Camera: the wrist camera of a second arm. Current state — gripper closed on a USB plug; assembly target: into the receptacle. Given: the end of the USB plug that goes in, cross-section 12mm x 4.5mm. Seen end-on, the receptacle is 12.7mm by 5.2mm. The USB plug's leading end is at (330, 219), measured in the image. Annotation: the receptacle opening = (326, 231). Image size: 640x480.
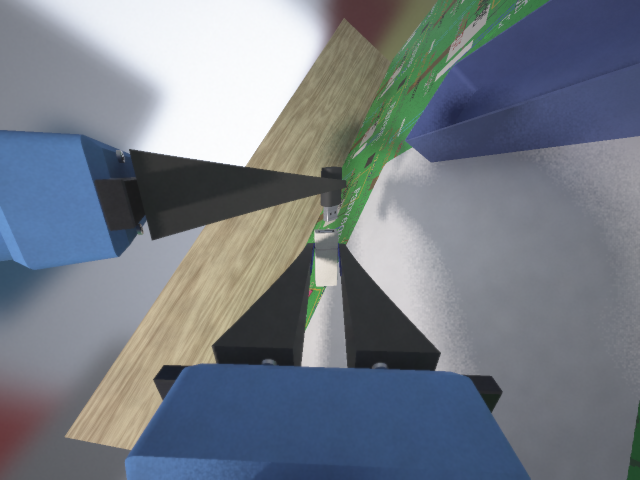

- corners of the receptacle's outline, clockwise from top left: (318, 230), (333, 229), (334, 231), (318, 232)
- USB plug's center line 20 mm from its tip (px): (331, 194)
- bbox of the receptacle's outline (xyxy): [318, 229, 334, 232]
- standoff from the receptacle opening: 9 mm
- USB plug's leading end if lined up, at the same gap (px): (326, 220)
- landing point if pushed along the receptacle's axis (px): (330, 230)
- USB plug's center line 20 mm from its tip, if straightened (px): (330, 193)
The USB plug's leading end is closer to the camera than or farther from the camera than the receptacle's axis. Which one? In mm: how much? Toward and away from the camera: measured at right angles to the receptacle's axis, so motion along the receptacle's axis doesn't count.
Hard to tell from this view: somewhere between 7 mm closer and 5 mm farther. I'd look again from closer, or from another side.
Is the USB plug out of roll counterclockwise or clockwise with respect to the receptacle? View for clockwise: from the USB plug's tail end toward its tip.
counterclockwise
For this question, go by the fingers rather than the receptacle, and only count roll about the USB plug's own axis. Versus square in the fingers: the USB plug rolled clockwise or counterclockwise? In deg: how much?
Unclear from this view: probably between 5.0° clockwise and 26.0° counterclockwise. I'd look again from closer, or from another side.
